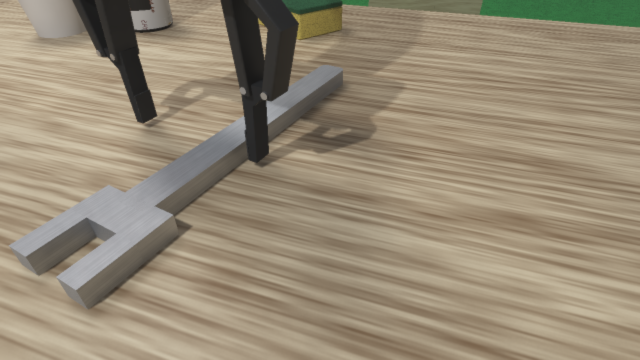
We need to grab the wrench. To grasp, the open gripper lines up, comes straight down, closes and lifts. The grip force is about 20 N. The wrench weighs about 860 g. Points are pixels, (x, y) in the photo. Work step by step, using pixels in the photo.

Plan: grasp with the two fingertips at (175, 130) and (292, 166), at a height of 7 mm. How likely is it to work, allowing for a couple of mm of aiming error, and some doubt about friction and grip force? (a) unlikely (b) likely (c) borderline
Way in: clear.
The fingers overlap it by 7 mm from their tips.
Width at the pads: 24 mm
Once gripped, the pads press on it head-on.
Weight: about 860 g
Center of mass: (230, 147), 0 mm horizontally from the middle of where it's gripped
The pads can hold that.
Answer: b
